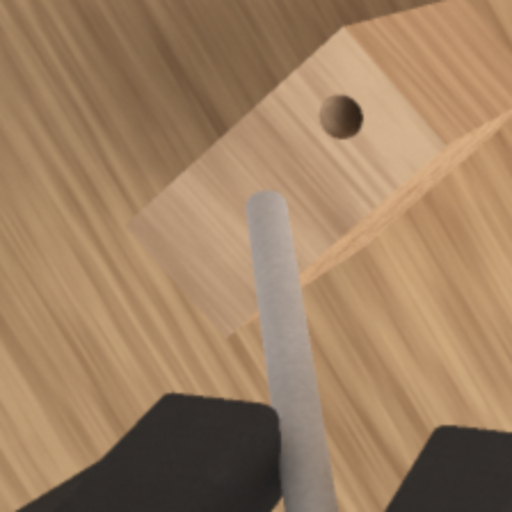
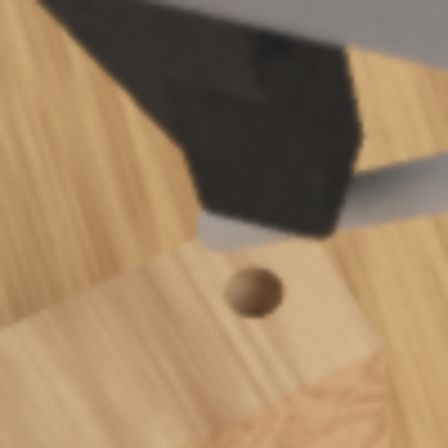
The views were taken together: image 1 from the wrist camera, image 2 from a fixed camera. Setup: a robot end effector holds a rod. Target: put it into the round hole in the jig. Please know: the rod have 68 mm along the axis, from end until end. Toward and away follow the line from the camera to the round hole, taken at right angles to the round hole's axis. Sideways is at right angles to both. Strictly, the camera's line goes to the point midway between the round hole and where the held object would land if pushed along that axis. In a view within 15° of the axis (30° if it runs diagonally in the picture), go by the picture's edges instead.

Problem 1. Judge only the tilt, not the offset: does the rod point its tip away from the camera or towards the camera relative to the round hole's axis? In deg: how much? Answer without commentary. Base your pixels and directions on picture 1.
16° away
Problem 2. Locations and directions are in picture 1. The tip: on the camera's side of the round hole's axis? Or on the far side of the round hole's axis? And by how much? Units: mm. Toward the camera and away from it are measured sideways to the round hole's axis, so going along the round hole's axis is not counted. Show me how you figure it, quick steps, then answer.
Picture 1: tip at (266,206), round hole at (341,117)
Picture 2: tip at (219,228), round hole at (254,292)
Let g be the gap along the axis, d the offset away from picture 1's camera, and s the offset downward in picture 1
s ≈ 5.8 mm
In picture 1 it looks 11.1 mm out along the axis: 0.4 g + 0.92 d - 0.03 s = 11.1
In picture 2 it looks 5.8 mm out along the axis: 0.52 g - 0.1 d - 0.85 s = 5.8
Solving: g = 21.2 mm, d = 3.0 mm
Answer: 3.0 mm to the far side
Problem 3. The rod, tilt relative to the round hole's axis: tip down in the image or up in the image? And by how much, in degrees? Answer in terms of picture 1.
31° up
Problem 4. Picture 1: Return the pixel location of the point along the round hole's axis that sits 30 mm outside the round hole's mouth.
(229,163)
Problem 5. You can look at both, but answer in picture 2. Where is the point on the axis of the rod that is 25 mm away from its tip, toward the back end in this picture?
(308,210)
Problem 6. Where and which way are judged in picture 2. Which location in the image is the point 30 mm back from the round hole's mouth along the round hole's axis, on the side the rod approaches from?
(233,111)
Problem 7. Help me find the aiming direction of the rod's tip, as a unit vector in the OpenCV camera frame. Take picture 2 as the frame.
[-0.39, -0.08, 0.92]
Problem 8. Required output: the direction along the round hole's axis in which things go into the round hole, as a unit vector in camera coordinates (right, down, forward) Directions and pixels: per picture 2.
[-0.03, 0.40, 0.92]
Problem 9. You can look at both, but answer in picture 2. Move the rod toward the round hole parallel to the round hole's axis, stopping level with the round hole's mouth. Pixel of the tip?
(235,351)
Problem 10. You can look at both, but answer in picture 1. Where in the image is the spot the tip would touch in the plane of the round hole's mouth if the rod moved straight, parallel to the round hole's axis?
(341,169)
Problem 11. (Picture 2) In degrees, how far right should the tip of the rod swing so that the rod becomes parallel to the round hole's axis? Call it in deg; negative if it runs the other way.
17
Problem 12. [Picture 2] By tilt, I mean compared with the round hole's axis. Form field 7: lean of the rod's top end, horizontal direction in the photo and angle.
Right, 17°
